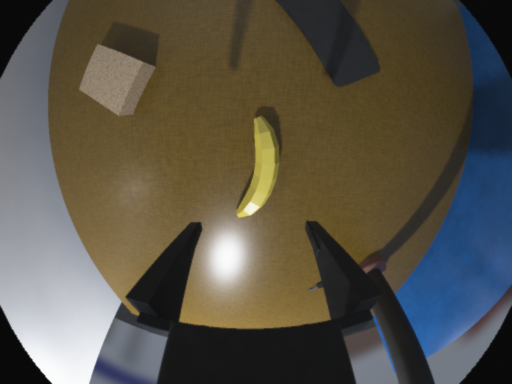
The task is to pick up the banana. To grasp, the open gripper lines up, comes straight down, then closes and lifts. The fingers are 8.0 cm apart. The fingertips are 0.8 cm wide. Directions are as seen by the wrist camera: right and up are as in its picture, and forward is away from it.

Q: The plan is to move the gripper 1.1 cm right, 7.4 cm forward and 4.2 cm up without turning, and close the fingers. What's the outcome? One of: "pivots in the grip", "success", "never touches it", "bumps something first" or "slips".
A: success

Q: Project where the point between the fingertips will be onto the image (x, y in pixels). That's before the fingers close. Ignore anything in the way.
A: (264, 178)

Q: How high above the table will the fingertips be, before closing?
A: 0.4 cm

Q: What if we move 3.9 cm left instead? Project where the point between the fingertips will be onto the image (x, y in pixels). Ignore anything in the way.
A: (203, 225)

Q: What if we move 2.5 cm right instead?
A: (286, 225)

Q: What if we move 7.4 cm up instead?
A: (253, 129)

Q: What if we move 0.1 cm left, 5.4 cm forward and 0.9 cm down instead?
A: (253, 224)

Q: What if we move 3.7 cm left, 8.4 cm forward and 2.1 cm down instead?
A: (224, 228)

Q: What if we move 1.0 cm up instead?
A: (253, 212)

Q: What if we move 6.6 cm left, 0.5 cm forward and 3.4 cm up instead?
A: (174, 182)

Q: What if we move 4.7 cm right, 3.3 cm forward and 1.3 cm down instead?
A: (302, 231)
